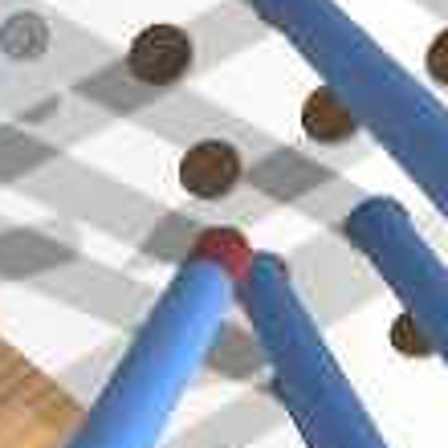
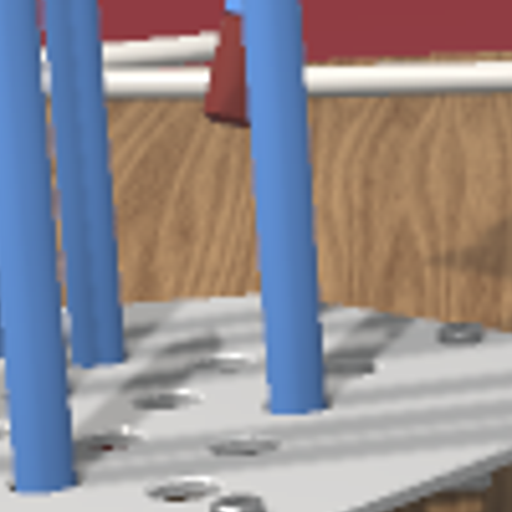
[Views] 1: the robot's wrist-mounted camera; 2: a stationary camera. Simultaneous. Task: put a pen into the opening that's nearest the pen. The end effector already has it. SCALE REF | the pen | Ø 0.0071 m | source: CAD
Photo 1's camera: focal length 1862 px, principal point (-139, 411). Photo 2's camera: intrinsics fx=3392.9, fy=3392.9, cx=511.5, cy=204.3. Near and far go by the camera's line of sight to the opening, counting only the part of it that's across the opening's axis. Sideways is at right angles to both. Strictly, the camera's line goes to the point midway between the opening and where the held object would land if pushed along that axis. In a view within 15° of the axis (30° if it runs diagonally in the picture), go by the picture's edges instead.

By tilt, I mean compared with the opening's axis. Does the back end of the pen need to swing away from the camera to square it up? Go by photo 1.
Yes

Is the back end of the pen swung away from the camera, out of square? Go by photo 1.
No

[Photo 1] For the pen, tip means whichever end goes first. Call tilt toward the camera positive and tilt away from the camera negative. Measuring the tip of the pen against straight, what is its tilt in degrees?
-12°

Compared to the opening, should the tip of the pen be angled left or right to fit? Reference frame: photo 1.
Left.

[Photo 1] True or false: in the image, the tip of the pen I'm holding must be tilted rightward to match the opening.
False

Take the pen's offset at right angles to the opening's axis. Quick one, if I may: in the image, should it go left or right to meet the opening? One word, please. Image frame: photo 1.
right

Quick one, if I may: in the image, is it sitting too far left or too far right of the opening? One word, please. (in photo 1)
left
